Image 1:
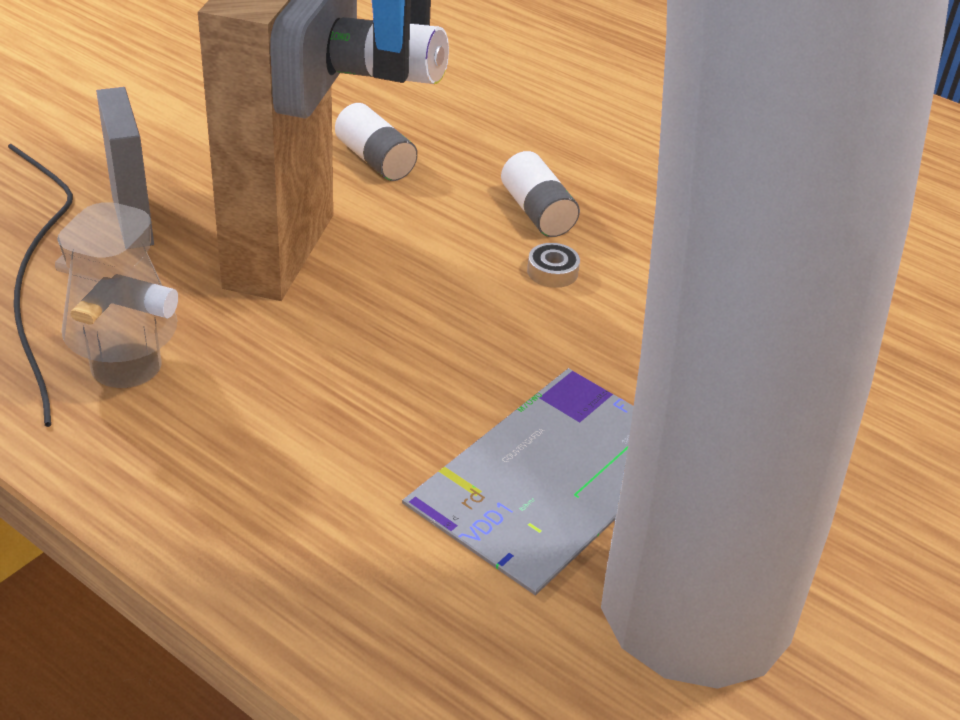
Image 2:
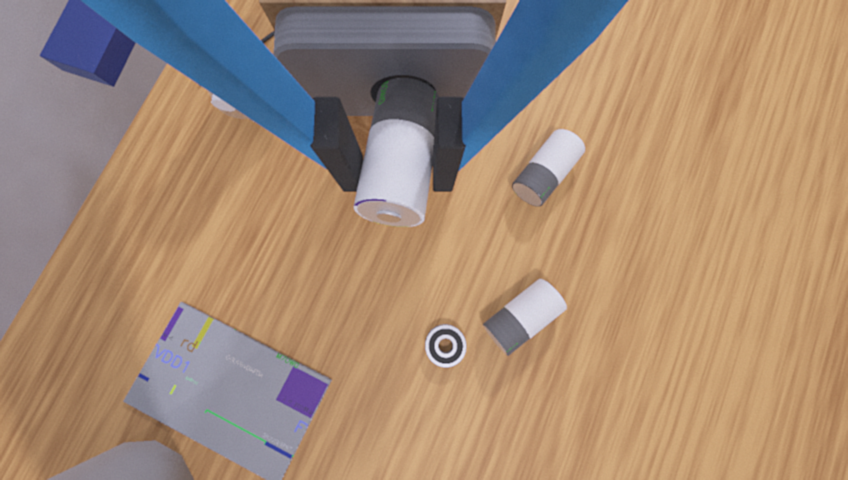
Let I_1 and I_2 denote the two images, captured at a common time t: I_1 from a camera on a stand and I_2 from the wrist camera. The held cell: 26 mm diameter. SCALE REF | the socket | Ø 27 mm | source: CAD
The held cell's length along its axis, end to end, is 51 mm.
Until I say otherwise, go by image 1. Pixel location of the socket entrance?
(335, 46)
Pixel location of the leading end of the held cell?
(342, 45)
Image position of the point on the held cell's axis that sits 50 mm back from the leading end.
(438, 55)
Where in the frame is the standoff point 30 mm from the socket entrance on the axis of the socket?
(396, 57)
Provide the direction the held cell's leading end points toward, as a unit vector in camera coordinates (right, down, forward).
[-0.92, -0.18, 0.34]
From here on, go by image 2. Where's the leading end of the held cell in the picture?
(409, 100)
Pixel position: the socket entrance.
(403, 95)
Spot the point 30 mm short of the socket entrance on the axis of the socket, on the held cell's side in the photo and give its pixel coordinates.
(403, 165)
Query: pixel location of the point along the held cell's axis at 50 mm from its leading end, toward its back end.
(389, 214)
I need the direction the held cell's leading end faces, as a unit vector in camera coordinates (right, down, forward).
[0.14, -0.95, 0.29]
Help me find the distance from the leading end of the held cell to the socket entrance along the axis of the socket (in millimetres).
3 mm
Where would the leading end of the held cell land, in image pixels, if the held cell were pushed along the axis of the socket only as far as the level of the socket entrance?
(409, 94)
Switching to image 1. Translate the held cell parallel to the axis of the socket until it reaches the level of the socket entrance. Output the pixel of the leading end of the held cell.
(337, 44)
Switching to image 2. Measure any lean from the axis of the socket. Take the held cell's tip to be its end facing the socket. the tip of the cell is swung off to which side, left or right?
right
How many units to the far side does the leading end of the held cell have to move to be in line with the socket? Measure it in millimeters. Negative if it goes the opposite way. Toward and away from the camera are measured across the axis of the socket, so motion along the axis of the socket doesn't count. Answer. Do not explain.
0
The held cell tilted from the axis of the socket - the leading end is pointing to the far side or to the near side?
far side
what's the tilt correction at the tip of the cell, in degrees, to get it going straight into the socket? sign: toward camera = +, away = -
+8°
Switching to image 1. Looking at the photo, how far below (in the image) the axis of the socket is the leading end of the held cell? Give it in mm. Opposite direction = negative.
-1
